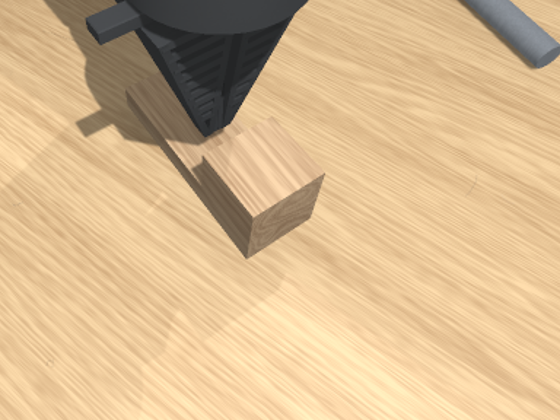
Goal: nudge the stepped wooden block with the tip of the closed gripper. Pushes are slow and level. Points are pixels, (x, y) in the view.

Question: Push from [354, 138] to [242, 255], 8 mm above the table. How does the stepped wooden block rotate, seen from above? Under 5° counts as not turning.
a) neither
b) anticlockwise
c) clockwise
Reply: c
